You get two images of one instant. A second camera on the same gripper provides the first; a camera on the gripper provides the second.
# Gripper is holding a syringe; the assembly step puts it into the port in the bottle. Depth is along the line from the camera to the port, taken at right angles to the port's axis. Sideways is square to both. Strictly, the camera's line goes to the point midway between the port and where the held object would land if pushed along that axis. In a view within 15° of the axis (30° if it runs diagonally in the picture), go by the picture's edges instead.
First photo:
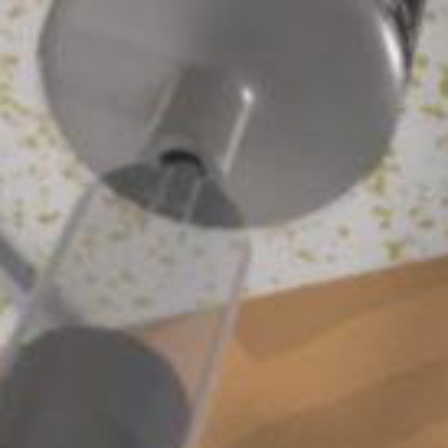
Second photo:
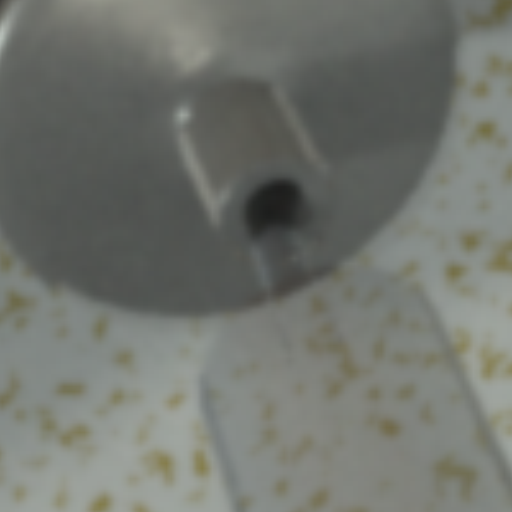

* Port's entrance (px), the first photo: [179, 172]
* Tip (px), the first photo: [184, 175]
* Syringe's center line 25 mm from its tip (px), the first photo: [141, 287]
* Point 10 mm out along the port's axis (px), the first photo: [160, 220]
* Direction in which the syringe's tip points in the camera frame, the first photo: [0.33, -0.51, 0.80]
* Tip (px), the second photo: [275, 244]
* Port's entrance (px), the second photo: [277, 212]
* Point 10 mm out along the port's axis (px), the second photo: [308, 273]
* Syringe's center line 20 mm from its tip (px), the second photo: [335, 401]
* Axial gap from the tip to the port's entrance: 2.5 mm
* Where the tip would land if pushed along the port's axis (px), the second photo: [267, 229]
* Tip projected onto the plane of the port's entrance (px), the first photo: [189, 163]
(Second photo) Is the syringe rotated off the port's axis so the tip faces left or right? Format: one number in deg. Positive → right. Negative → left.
2.9
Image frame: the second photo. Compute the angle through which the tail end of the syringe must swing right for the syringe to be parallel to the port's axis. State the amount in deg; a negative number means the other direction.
2.9
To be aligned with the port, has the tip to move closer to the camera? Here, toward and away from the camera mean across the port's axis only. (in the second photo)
Yes
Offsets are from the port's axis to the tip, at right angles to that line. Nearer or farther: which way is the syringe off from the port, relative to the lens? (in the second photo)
Farther
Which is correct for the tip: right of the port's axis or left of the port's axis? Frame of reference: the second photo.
Left
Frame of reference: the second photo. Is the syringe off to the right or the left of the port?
It's off to the left.
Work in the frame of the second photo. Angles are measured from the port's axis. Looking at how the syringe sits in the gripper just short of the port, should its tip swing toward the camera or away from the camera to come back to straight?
Its tip should swing 4.9° away from the camera.
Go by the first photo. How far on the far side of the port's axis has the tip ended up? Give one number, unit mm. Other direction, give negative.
-1.5
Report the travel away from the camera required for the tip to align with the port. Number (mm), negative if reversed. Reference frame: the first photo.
1.5
